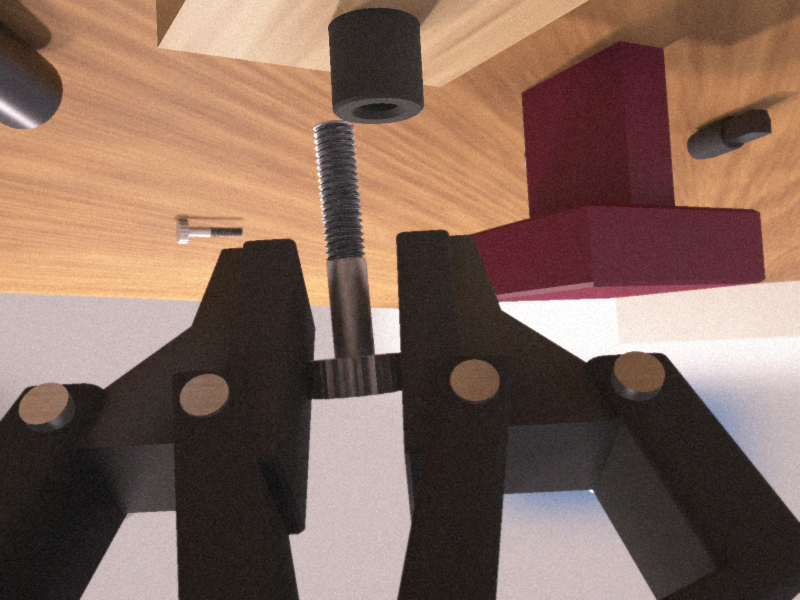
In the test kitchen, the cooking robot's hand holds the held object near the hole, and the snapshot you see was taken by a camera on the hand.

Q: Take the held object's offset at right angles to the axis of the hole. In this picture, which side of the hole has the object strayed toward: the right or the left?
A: It has strayed toward the left.

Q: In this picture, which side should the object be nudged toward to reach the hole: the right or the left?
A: It should be nudged toward the right.

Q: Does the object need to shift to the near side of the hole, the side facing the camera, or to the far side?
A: far

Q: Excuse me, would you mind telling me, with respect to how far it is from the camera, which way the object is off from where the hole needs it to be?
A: Too near the camera

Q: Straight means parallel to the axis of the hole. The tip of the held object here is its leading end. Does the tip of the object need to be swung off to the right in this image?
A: Yes.

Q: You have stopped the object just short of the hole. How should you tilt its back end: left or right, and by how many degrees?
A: Left, 2°
